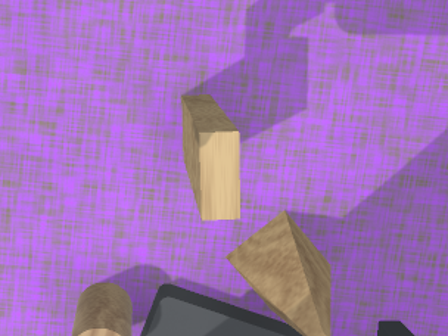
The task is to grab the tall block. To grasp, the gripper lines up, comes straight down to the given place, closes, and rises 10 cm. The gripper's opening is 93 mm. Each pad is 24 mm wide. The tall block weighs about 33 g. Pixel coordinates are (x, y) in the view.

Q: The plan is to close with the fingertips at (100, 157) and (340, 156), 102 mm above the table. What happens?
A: The fingers miss it, and close on air.
